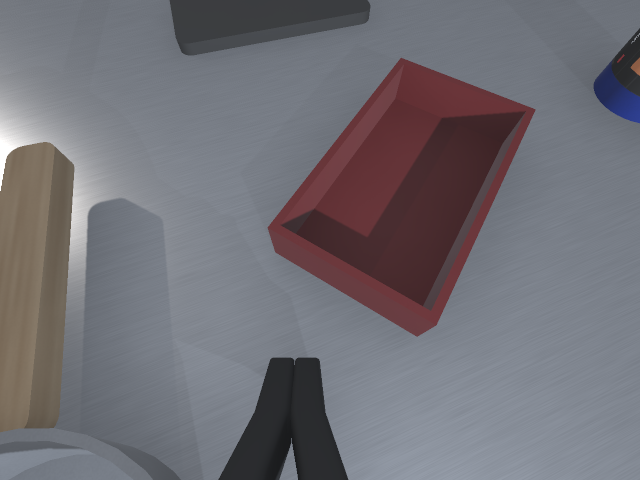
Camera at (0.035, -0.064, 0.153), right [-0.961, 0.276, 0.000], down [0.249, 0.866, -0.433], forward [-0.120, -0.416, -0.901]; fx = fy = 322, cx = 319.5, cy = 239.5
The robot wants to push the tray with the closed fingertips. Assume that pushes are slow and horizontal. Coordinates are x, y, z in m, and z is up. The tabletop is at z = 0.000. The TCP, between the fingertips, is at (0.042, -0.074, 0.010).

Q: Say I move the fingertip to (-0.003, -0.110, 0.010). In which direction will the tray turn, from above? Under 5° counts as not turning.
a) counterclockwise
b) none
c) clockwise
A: b

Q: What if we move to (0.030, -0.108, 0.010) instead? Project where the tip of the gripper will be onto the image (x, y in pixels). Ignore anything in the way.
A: (303, 289)

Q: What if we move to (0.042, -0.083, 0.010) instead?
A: (290, 353)

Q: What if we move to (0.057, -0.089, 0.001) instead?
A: (257, 350)

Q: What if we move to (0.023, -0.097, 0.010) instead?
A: (325, 308)

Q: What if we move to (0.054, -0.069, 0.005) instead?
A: (270, 398)

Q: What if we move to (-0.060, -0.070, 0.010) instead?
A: (521, 316)
